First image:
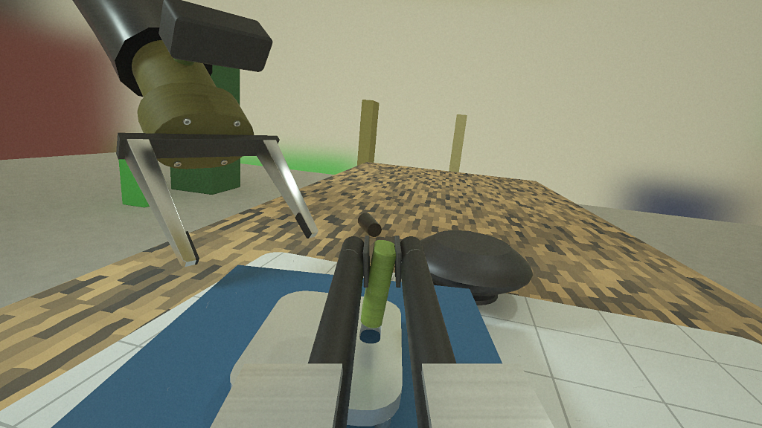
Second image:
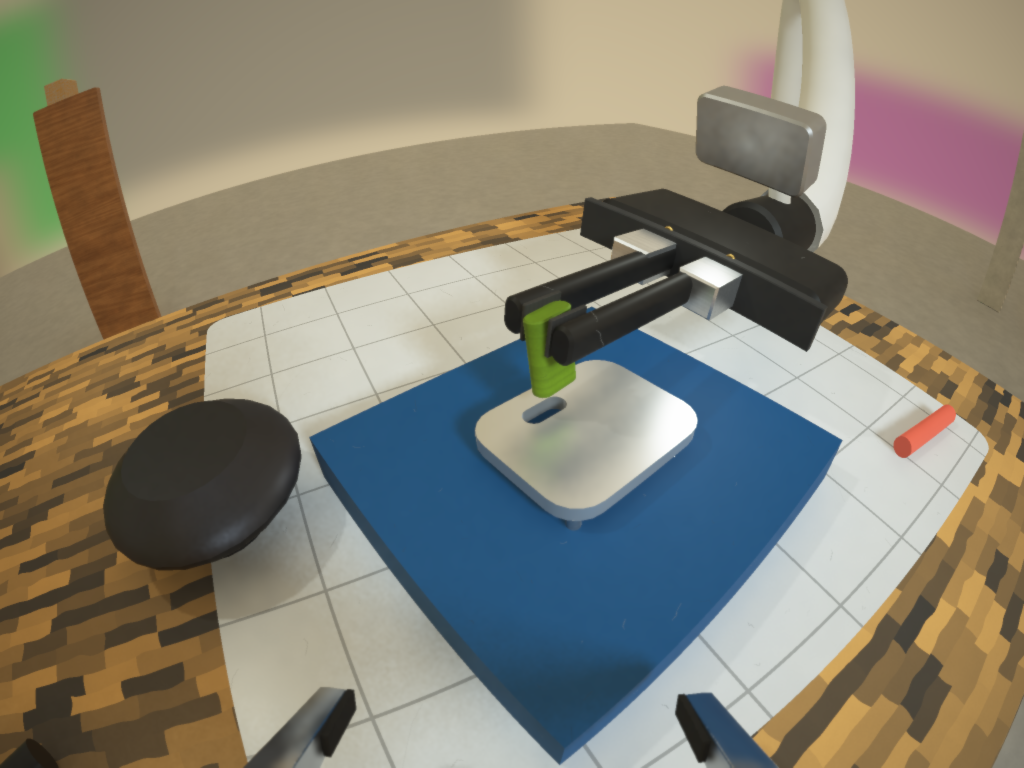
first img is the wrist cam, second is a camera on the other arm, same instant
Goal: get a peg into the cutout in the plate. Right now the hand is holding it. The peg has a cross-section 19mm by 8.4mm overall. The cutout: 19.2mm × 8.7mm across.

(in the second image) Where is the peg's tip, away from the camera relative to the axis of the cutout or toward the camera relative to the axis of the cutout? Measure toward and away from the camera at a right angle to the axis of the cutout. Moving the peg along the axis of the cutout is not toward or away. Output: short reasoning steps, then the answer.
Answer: The second image: tip at x=554, y=385, cutout at x=544, y=409
The first image: tip at x=371, y=316, cutout at x=370, y=329
Let g be the gap along the axis, d the offset away from the second image's camera, and s the offset to the right in the second image
s ≈ 3.4 mm
In the second image it looks 8.8 mm out along the axis: 0.77 g + 0.63 d - 0.01 s = 8.8
In the first image it looks 5.1 mm out along the axis: 0.84 g - 0.38 d - 0.38 s = 5.1
Solving: g = 9.0 mm, d = 3.0 mm
Answer: away

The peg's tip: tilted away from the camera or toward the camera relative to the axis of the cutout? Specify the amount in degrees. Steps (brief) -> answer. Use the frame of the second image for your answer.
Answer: If it were straight, the peg would be seen about 54° from end-on
It's seen about 56° from end-on
Its tail end leans 56 - 54 = 2° away from the camera, so its tip points toward the camera
Answer: toward, 2°

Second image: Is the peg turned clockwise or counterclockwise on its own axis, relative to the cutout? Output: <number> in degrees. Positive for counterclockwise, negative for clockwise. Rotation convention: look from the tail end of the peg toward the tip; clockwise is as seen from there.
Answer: +3

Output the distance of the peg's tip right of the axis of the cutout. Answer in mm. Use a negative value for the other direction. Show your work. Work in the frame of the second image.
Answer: Tip at x=554, y=385, cutout at x=544, y=409
Gap along the axis ≈ 8.9 mm
Pushed straight in, it lands at x=554, y=404
Its miss has a component of 9.3 px right
Scale that way ≈ 2.72 px/mm
Offset = 9.3 / 2.72 = 3.4 mm
Answer: +3.4

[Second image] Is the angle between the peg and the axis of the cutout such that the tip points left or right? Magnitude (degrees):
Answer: right, 6°

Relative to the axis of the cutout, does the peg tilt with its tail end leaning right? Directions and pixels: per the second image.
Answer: no
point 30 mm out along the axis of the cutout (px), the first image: x=377, y=263
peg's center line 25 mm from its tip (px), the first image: x=383, y=258
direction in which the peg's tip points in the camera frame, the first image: [-0.19, 0.96, 0.19]
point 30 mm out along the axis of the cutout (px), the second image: x=545, y=339
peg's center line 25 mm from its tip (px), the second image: x=548, y=323
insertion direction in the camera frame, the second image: [0.03, 0.81, 0.59]
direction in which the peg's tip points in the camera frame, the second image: [0.13, 0.82, 0.55]
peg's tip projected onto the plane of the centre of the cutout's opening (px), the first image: x=369, y=336

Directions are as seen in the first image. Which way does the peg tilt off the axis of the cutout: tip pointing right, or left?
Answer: left

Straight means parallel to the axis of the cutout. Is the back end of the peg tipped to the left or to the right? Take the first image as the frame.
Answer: right

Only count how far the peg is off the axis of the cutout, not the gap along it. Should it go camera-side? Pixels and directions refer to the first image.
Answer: No.
